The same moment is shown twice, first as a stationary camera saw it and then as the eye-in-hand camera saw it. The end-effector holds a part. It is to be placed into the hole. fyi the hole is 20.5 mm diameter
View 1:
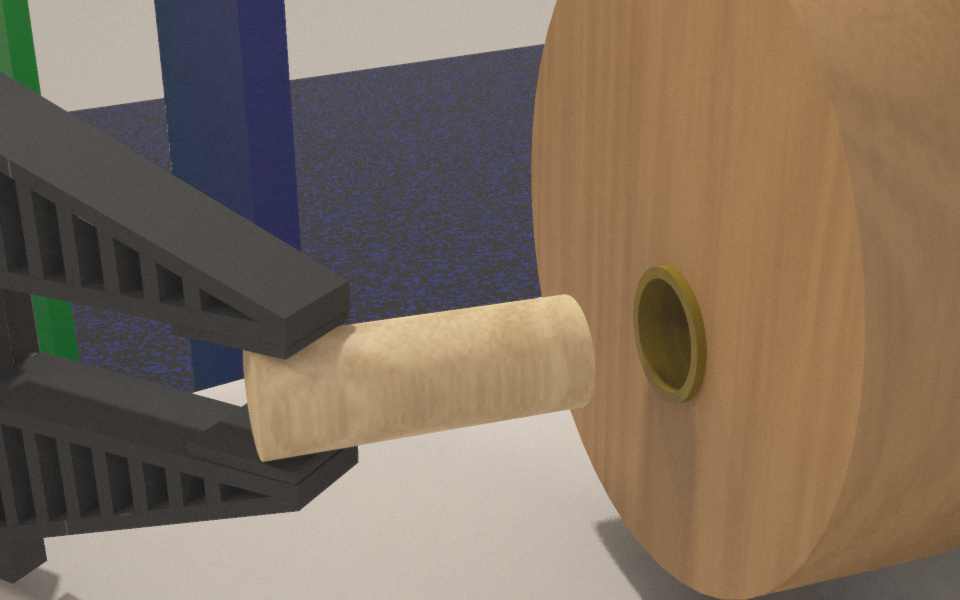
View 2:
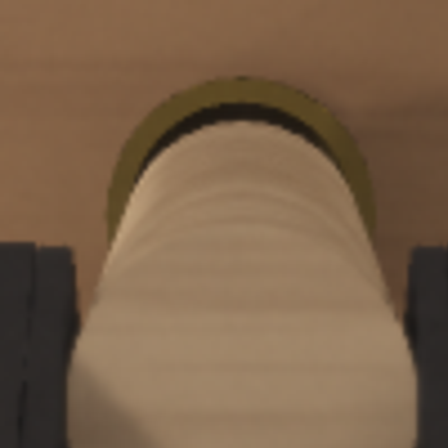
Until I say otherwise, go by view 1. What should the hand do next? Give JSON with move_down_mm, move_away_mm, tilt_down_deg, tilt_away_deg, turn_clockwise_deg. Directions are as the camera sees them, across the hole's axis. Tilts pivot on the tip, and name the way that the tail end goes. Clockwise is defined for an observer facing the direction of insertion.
{"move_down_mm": -0.2, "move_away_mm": 0.2, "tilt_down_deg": 0, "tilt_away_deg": 0, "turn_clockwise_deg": 0}
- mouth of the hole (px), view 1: [663, 335]
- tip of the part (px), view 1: [572, 350]
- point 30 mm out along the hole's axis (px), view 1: [505, 360]
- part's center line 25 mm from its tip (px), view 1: [434, 372]
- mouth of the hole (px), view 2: [241, 215]
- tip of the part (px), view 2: [241, 242]
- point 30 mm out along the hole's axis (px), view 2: [240, 272]
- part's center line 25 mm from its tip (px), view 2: [241, 301]
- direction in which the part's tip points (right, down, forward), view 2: [0.00, 0.08, 1.00]
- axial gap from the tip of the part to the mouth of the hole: 17.7 mm
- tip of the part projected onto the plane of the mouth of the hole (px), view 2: [242, 211]
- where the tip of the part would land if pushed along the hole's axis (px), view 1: [664, 336]
